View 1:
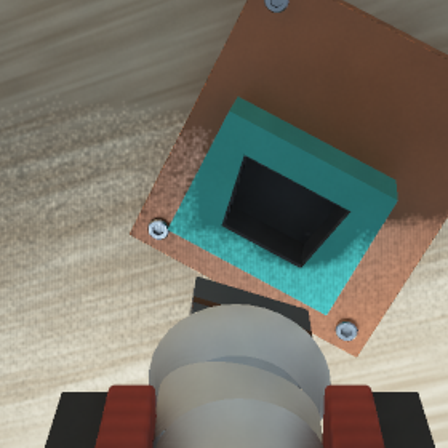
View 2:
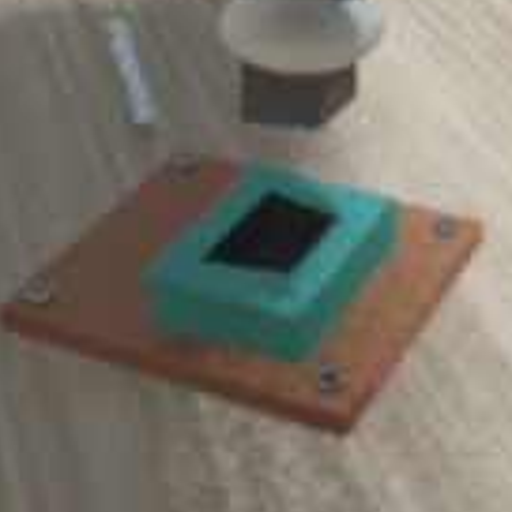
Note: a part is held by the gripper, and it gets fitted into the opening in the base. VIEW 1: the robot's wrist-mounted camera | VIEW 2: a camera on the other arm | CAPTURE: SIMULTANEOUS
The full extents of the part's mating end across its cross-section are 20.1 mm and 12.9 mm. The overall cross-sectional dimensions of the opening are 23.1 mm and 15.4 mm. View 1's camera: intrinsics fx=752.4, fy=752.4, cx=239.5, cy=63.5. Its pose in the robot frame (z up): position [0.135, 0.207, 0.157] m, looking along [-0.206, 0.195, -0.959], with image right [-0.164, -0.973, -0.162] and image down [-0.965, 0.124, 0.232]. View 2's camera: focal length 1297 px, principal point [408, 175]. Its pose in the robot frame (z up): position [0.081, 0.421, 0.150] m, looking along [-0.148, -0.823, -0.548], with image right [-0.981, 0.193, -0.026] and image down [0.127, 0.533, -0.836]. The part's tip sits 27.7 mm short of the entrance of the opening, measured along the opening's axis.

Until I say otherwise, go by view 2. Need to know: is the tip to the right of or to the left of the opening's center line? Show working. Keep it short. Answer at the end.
Tip at [303, 108], opening at [274, 234]
Gap along the axis ≈ 27.7 mm
Pushed straight in, it lands at [314, 244]
Its miss has a component of 38.8 px right
Scale that way ≈ 5.7 px/mm
Offset = 38.8 / 5.7 = 6.8 mm
=> Right
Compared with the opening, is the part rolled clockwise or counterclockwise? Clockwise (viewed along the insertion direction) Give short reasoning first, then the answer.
Across its tip, its midline runs from [268, 103] to [338, 114]
Matched to the opening, that would run from [270, 101] to [336, 115]
So it's rolled about 7° counterclockwise
=> Counterclockwise
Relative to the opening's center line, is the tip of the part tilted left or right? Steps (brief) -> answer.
Tip at [303, 108]
10 mm back along its center line: [303, 50]
If it were straight, that would be at [298, 54]
The difference has a component of 5.6 px right
At about 6.27 px/mm, that's 5.6 / 6.27 = 0.9 mm
Its rear end leans asin(0.9 / 10) = 5° that way, so its tip points left
=> Left
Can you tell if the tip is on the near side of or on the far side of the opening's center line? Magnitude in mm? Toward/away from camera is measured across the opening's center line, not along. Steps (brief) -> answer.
View 2: tip at [303, 108], opening at [274, 234]
View 1: tip at [240, 321], opening at [278, 215]
Let g be the gap along the axis, d the offset away from view 2's camera, and s the offset to the right in view 2
s ≈ 6.8 mm
In view 2 it looks 20.1 mm out along the axis: 0.81 g + 0.58 d - 0.01 s = 20.1
In view 1 it looks -1.8 mm across the axis (right is positive): 0.95 d + 0.32 s = -1.8
Solving: g = 27.9 mm, d = -4.2 mm
=> Near side, 4.2 mm
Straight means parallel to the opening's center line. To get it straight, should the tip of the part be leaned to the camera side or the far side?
Lean it 9° to the far side.
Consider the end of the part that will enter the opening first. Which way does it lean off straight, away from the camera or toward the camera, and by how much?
Toward the camera, 9°
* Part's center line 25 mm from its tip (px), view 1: [240, 434]
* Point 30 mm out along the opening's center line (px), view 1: [258, 292]
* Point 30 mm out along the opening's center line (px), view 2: [259, 87]
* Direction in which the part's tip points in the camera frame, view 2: [-0.04, 0.91, 0.40]
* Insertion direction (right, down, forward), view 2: [0.03, 0.84, 0.55]
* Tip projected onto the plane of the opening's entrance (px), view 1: [261, 246]
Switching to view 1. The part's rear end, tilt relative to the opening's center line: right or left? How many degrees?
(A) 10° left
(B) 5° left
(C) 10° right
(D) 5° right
C
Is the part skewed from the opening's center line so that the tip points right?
No
